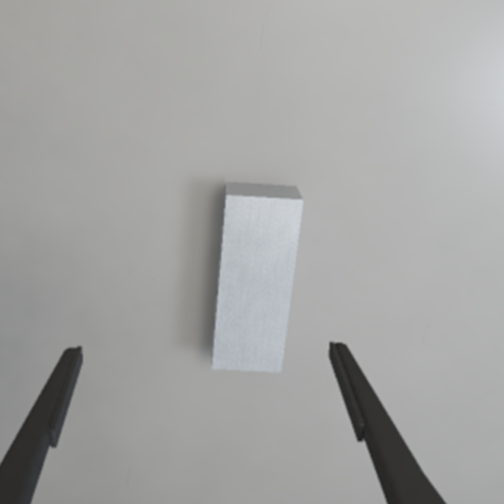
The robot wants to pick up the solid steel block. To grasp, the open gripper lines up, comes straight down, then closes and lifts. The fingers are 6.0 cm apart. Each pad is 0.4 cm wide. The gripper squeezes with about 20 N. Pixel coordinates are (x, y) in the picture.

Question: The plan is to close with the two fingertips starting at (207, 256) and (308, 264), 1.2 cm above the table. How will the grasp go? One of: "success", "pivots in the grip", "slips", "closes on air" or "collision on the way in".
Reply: success
